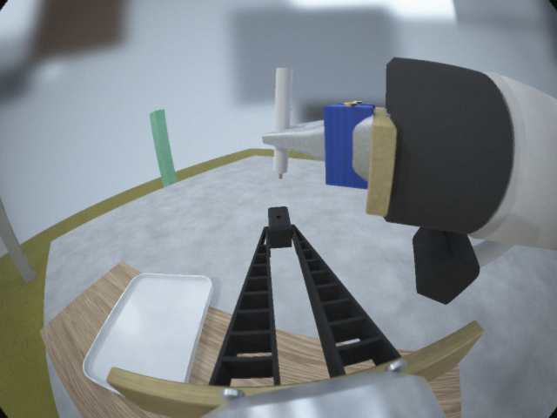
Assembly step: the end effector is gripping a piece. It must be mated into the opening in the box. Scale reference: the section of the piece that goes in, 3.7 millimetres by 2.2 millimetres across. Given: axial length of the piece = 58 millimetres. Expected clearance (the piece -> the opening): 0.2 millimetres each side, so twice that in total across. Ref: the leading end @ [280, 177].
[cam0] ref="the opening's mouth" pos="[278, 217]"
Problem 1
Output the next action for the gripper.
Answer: Swing the piece's rear end 4 degrees left and 7 degrees farther from the camera, pivoting on its leading end. Move the piece 2.1 mm left and 6.8 mm farther from the camera. Then push it straight in.
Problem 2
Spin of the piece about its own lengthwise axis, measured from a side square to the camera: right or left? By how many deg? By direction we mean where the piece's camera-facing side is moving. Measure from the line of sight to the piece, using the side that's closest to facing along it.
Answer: Unclear from this view: probably between 9 degrees left and 61 degrees right. A closer look or another angle would help.
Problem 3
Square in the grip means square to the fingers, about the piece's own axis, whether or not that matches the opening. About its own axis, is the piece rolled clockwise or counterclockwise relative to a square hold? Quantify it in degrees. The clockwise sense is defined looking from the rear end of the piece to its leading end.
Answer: Hard to tell from this view: probably between 22 degrees clockwise and 49 degrees counterclockwise. I'd look again from closer, or from another side.
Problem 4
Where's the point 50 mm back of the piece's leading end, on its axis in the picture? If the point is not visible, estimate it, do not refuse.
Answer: [283, 84]
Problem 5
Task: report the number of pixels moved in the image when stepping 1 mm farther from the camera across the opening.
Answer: 0.8
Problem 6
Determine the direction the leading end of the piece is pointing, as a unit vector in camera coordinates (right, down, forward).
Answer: [-0.03, 0.81, 0.59]
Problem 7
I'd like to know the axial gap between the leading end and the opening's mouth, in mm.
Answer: 29.6 mm
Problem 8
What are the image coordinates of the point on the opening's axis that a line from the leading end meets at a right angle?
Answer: [276, 173]
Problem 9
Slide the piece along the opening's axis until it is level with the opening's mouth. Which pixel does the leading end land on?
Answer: [282, 222]
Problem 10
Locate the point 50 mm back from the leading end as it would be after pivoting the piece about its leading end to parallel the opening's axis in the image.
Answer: [275, 84]
